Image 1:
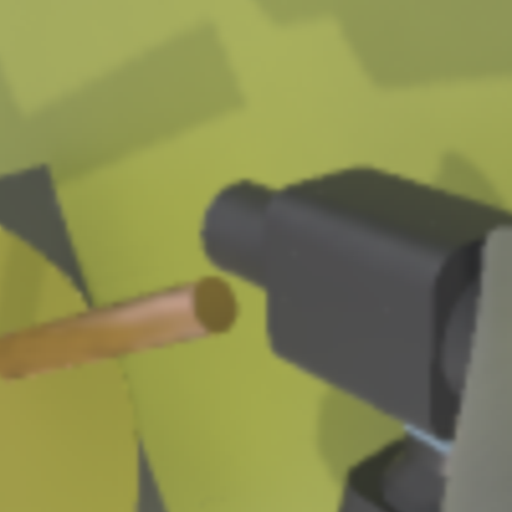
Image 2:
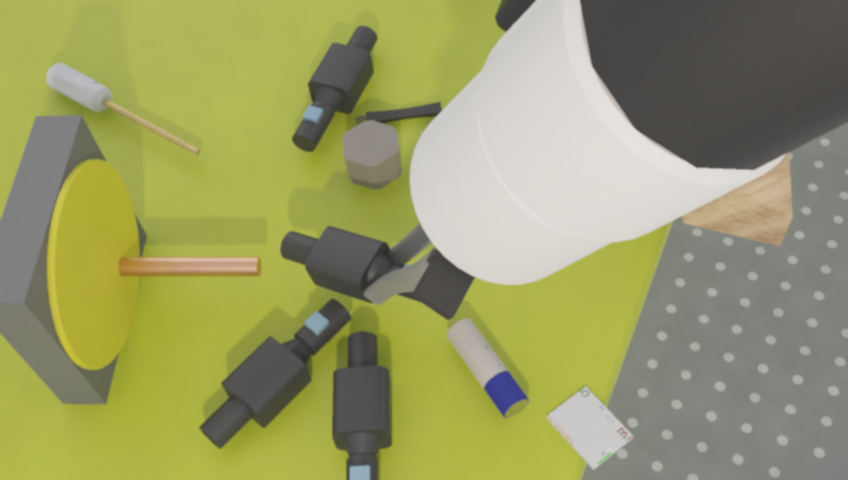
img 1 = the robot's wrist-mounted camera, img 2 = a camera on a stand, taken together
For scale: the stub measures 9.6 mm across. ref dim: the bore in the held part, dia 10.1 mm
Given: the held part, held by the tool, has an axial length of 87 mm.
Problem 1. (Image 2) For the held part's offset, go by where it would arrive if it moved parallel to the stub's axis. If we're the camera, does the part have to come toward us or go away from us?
toward us

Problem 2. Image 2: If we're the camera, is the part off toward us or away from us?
away from us

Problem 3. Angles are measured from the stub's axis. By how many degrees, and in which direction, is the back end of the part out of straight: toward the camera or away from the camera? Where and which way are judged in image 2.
22.2°, toward the camera

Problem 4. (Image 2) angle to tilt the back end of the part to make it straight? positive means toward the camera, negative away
-22.2°
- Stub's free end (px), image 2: (259, 266)
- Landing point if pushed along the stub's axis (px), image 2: (261, 244)
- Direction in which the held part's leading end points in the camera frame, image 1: [-0.75, -0.27, 0.60]
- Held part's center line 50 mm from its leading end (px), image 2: (374, 271)
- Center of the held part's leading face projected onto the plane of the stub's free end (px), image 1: (182, 243)
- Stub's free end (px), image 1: (215, 304)
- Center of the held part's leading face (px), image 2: (288, 244)
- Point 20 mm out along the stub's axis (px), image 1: (299, 283)

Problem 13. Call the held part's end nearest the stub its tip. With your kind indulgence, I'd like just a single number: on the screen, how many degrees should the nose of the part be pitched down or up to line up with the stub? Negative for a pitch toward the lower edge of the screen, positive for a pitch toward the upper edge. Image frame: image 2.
-14.7°
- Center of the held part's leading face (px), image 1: (238, 225)
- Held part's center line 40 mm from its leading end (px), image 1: (423, 302)
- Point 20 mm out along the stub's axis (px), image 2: (299, 266)
